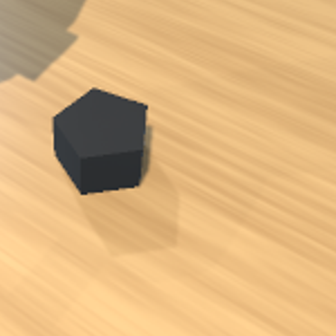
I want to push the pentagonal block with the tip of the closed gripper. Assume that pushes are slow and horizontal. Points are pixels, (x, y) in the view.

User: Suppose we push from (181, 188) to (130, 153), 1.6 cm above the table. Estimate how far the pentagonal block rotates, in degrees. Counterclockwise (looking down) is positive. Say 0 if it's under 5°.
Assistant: 0
